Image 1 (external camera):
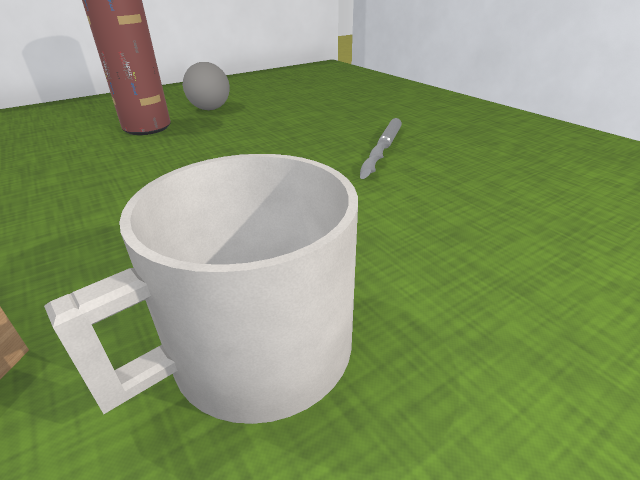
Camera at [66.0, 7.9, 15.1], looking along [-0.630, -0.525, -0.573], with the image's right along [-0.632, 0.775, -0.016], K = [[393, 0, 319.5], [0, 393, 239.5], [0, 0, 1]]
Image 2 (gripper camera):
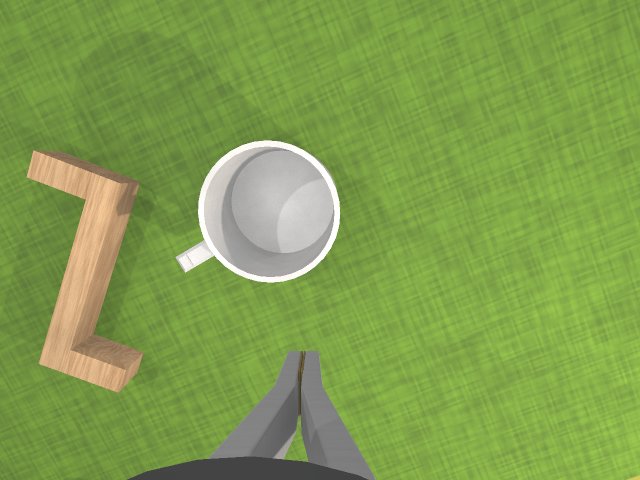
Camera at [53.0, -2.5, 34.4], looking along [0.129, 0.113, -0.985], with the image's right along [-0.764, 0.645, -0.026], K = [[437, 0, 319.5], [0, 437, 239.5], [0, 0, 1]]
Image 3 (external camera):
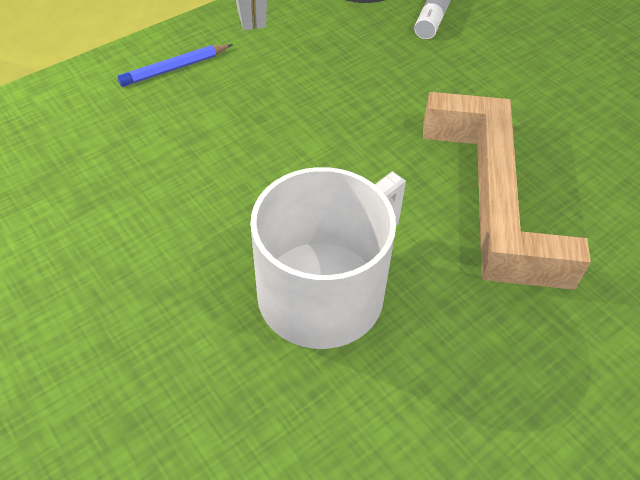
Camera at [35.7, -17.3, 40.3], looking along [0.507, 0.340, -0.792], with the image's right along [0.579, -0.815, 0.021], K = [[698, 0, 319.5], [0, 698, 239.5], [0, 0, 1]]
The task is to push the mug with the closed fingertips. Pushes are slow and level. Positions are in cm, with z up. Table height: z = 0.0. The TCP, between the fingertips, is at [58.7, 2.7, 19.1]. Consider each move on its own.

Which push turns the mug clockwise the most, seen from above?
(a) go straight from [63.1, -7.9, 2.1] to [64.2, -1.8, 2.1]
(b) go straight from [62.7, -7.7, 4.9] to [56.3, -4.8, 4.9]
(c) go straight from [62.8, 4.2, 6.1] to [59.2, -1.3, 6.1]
(b)

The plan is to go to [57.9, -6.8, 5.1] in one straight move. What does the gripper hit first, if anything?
The mug

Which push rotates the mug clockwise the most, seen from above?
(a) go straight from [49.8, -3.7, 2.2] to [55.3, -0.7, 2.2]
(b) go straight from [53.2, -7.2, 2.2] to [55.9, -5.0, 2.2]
(a)
